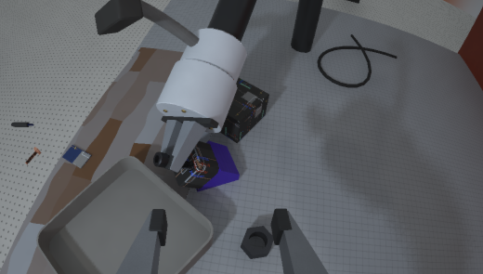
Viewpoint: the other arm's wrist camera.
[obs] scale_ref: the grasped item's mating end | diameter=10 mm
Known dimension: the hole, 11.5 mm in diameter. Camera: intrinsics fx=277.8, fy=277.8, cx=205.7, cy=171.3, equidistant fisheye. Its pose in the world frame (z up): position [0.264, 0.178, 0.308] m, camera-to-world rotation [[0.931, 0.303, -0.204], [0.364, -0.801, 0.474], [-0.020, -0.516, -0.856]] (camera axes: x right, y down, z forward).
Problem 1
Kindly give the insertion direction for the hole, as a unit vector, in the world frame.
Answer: [0.58, 0.47, -0.67]
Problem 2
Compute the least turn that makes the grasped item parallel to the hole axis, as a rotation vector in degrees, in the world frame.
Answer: [0, 0, 0]
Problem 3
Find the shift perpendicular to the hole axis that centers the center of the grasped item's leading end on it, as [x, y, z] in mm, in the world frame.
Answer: [-0.1, -0.1, -0.1]
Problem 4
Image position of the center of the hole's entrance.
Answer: (190,166)
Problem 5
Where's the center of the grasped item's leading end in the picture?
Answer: (190,166)
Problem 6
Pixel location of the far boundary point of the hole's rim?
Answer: (187,165)
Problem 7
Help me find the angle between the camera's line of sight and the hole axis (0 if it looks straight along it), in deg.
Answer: 51°
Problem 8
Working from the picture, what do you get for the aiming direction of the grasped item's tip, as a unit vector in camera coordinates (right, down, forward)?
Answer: [0.72, 0.14, 0.68]
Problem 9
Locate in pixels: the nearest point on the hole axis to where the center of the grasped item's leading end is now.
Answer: (190,166)
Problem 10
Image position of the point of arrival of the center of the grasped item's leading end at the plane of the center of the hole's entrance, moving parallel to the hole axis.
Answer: (191,166)
